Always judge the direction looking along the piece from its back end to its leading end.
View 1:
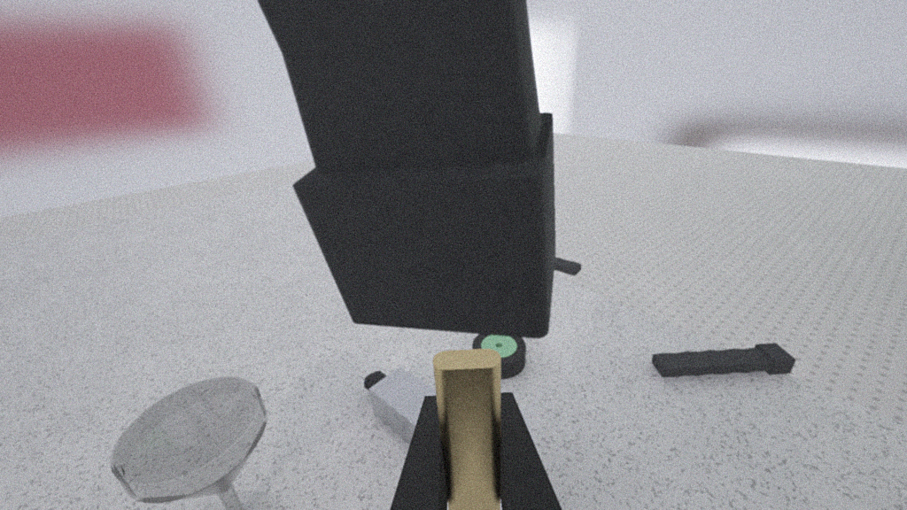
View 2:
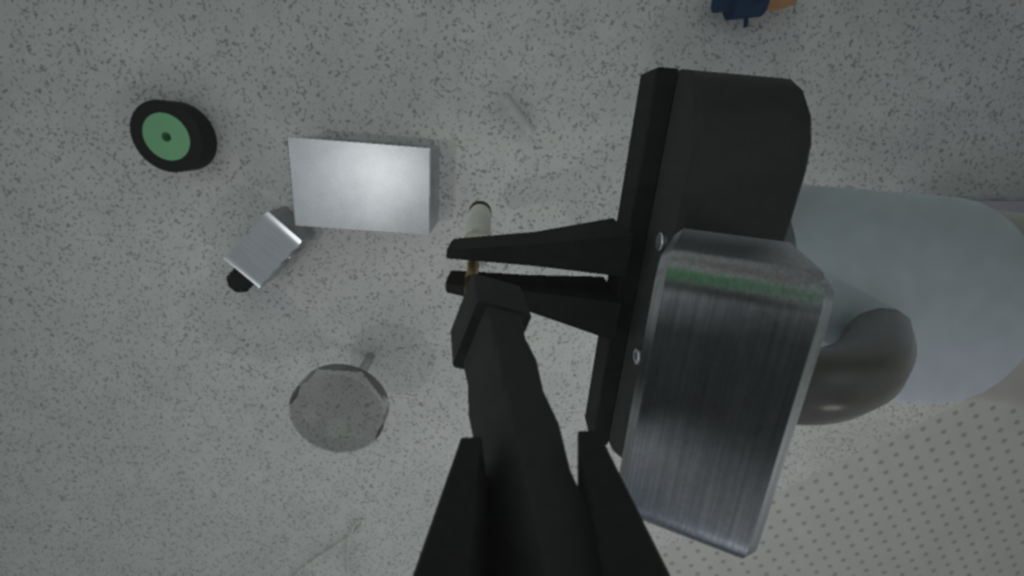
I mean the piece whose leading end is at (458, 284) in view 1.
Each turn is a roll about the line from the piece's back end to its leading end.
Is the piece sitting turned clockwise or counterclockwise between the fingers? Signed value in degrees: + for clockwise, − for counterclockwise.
25
